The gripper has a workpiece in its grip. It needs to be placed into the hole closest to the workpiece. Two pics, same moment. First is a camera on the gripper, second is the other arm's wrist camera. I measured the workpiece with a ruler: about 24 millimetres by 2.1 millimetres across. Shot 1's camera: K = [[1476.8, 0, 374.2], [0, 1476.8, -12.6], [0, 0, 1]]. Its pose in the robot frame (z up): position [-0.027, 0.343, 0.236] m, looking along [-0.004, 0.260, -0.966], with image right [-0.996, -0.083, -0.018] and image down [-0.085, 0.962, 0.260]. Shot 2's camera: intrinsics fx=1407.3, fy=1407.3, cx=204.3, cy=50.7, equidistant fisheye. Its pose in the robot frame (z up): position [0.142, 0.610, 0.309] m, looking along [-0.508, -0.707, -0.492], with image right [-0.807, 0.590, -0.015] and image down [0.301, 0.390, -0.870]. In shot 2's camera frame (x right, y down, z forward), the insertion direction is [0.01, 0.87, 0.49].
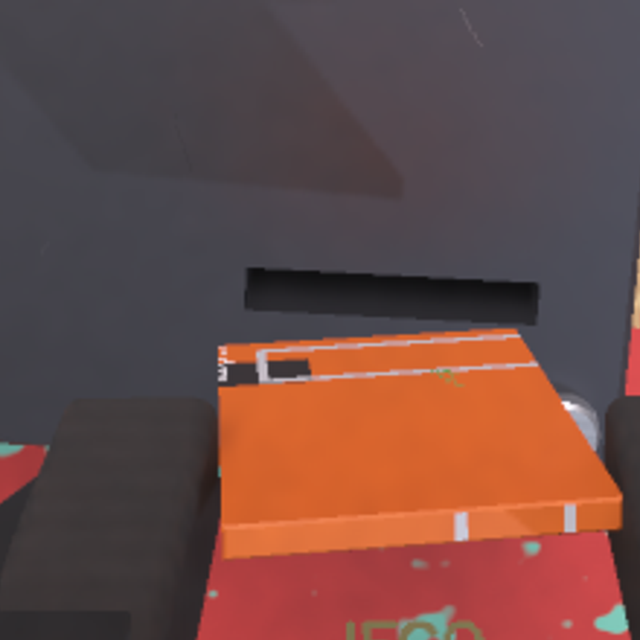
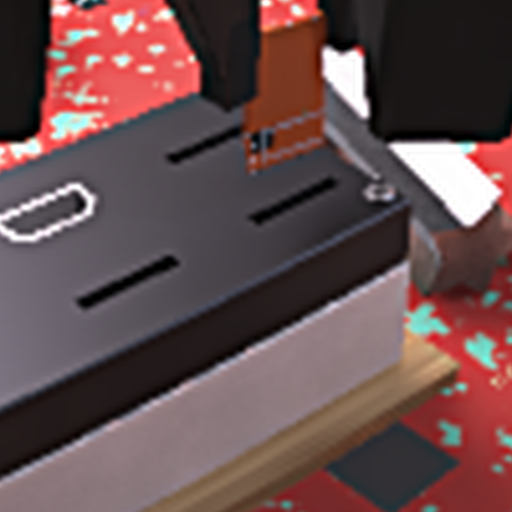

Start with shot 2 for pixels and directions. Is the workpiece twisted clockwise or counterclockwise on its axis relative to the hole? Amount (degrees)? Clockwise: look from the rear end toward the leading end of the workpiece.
4 deg counterclockwise
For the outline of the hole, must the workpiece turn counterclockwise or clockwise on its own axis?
clockwise
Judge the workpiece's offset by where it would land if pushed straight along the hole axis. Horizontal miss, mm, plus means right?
-2 mm
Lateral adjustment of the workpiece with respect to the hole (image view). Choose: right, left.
Right
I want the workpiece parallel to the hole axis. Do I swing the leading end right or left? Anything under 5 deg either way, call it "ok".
ok
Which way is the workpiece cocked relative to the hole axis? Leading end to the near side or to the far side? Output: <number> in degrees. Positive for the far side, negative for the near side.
-12
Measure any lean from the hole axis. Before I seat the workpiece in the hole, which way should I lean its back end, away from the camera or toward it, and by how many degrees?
Toward the camera, by 12 degrees.
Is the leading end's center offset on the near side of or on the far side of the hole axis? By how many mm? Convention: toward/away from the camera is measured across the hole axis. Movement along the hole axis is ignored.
0 mm
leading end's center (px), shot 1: x=368, y=348
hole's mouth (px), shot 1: x=391, y=296
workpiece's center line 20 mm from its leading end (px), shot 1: x=400, y=448
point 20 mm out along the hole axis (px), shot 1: x=389, y=418
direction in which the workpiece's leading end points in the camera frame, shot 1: [-0.11, -0.09, 0.99]
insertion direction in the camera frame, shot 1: [0.02, -0.26, 0.97]
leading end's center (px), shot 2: x=286, y=157
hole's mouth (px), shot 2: x=295, y=200
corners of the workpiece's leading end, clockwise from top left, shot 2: x=244, y=170, x=319, y=143, x=325, y=145, x=251, y=173
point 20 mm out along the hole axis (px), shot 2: x=297, y=128
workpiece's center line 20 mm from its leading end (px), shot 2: x=285, y=75
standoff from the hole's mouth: 12 mm
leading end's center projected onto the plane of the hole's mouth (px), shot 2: x=285, y=200
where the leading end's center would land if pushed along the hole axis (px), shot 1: x=371, y=280
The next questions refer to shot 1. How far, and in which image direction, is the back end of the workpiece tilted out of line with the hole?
7° to the right
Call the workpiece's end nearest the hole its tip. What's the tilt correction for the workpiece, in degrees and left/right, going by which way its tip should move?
7° right
